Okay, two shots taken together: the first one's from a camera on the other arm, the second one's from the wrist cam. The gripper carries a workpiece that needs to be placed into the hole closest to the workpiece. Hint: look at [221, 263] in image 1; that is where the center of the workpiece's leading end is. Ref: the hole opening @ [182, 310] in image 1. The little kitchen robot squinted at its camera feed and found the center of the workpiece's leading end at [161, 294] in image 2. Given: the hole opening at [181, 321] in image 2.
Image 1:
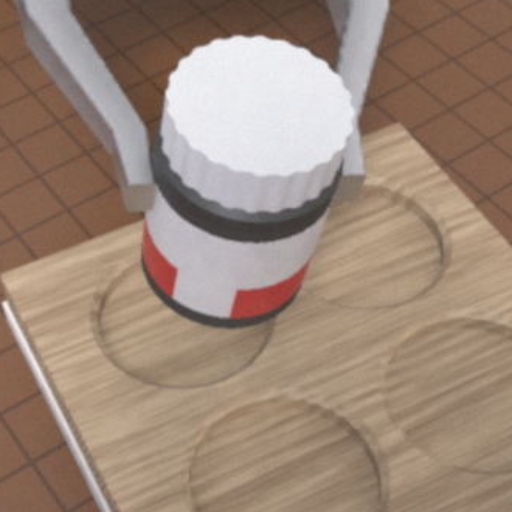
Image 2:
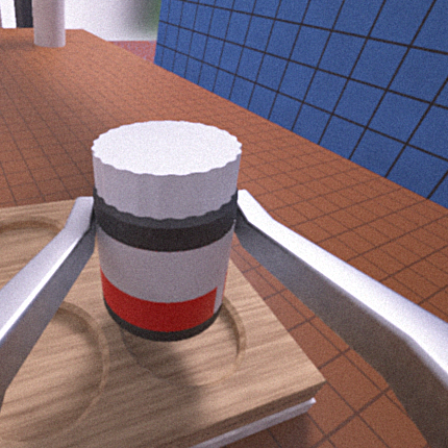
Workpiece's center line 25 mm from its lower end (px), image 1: [236, 203]
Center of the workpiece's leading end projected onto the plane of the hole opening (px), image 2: [155, 322]
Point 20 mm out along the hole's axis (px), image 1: [181, 264]
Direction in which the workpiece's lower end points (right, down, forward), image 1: [-0.09, 0.52, 0.85]
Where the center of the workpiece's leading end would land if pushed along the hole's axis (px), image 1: [221, 303]
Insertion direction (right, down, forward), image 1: [0.04, 0.58, 0.81]

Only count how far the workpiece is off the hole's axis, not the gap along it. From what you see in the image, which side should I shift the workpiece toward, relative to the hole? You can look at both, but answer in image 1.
The left

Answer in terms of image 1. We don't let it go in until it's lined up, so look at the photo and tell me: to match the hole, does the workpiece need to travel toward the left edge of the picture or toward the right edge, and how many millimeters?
Toward the left edge, 10.6 mm
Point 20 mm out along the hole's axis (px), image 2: [191, 289]

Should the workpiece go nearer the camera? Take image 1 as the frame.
Yes

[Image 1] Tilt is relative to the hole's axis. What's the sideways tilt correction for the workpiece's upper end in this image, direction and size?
Left, 8°

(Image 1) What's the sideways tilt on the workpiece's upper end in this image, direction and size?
Right, 8°
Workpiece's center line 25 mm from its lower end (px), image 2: [162, 240]

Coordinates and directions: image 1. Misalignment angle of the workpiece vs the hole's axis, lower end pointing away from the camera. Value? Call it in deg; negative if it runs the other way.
4

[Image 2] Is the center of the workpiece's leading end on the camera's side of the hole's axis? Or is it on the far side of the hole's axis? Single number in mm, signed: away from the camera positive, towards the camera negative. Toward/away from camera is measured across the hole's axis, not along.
-4.3

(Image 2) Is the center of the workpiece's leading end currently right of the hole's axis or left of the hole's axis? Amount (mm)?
10.0 mm left

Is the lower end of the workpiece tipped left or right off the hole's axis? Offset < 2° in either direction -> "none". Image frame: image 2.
Right

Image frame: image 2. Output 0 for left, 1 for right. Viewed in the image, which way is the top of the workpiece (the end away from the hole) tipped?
0
